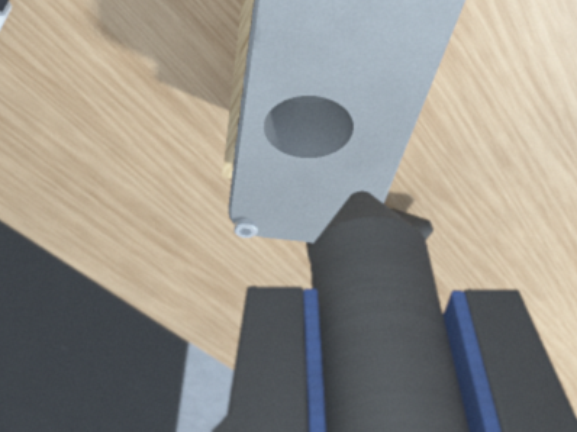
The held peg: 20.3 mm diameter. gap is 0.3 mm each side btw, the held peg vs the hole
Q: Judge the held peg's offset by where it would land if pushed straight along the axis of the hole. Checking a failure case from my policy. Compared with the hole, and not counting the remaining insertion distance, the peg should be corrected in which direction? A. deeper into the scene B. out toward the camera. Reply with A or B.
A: A

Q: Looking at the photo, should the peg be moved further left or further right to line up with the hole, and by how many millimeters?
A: Further left, 10.2 mm

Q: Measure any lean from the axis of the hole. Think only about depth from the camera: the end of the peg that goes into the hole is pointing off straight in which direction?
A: Away from the camera

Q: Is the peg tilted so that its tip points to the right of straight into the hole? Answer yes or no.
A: no

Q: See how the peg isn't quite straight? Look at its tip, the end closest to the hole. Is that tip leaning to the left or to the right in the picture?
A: Left

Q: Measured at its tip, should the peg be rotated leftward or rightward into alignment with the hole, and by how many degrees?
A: Rightward, 2.4°
